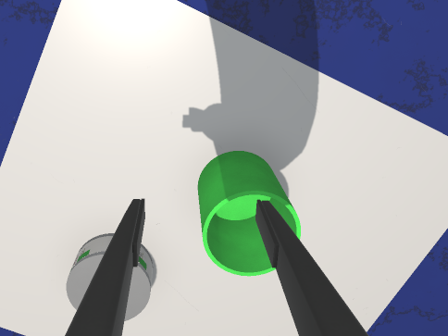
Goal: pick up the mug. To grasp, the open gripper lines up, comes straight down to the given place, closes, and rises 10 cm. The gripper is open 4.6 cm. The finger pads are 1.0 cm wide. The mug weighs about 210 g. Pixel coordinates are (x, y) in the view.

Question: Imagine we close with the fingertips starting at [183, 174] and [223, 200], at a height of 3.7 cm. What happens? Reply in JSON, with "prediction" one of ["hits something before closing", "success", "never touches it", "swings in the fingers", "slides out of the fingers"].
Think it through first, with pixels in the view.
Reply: Way in: clear.
The fingers overlap it by 4.6 cm from their tips.
Width at the pads: 0.4 cm
Once gripped, the pads press on it head-on.
Weight: about 210 g
Center of mass: [245, 208], 4.4 cm horizontally from the middle of where it's gripped
The pads can hold that.
Answer: {"prediction": "success"}
